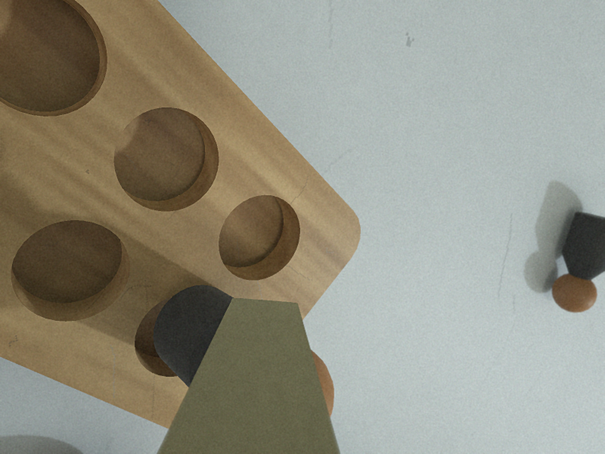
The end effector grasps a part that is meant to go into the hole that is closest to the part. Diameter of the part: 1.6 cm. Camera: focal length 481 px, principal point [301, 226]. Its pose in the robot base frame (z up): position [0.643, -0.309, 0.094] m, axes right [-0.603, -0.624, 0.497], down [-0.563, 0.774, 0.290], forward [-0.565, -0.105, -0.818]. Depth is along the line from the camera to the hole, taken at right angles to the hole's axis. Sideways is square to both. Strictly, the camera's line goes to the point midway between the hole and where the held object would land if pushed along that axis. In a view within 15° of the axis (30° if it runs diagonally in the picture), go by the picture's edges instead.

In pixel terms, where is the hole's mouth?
[182, 335]
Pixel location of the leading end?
[195, 326]
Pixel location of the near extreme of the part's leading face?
[175, 296]
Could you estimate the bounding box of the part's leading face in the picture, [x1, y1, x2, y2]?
[155, 287, 231, 365]
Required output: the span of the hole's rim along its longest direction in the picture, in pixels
97
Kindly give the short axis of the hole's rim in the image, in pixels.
76
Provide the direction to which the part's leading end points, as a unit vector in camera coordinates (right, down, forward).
[-0.59, -0.16, 0.79]
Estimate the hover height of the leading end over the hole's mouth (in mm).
1.6
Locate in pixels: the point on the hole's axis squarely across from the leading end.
[184, 339]
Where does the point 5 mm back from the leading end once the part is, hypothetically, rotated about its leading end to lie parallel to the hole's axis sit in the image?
[204, 339]
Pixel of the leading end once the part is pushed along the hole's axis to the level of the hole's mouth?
[192, 322]
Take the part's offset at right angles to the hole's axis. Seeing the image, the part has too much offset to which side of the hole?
The right
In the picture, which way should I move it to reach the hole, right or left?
left
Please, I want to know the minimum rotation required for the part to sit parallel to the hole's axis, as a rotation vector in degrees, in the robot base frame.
[-9, 0, 0]
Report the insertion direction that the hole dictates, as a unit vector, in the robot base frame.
[0.00, 0.00, -1.00]
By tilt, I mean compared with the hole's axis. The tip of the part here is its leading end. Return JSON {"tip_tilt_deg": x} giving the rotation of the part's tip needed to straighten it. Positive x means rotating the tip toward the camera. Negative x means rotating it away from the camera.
{"tip_tilt_deg": 3.1}
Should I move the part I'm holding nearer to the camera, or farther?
I should move it farther.
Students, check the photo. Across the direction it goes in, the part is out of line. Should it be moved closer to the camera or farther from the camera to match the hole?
Farther
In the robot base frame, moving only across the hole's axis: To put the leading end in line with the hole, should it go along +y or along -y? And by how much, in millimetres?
3.0 mm +y
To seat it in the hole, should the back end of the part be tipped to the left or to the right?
left
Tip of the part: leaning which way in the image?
Left
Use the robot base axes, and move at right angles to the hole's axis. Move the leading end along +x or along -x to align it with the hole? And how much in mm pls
0.0 mm
